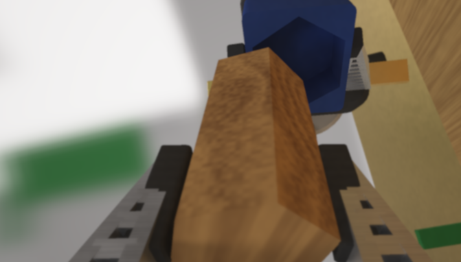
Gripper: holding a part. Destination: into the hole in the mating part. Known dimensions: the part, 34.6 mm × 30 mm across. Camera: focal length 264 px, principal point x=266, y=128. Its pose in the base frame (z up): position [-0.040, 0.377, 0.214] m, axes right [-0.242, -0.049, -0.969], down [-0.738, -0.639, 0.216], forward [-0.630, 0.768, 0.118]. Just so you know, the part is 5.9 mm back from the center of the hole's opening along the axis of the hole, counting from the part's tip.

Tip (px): x=255, y=91
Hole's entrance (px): x=298, y=68
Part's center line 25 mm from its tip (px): x=254, y=137
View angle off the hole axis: 28°
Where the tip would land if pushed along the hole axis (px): x=255, y=83
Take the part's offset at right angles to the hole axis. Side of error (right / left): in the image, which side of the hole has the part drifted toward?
Left
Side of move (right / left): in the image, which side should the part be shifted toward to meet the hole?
Right
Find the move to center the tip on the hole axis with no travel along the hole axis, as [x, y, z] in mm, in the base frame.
[1.9, -0.5, -16.7]
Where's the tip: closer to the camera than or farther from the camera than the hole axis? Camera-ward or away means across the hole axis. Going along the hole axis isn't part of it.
Farther
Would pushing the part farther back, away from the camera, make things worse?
Yes
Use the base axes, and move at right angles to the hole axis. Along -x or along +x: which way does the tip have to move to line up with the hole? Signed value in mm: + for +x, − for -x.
1.9
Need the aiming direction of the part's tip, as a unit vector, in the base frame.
[0.00, 1.00, -0.03]
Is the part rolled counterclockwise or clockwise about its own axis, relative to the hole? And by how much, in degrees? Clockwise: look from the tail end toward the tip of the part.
20° clockwise
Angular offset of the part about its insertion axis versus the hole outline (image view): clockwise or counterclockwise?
clockwise
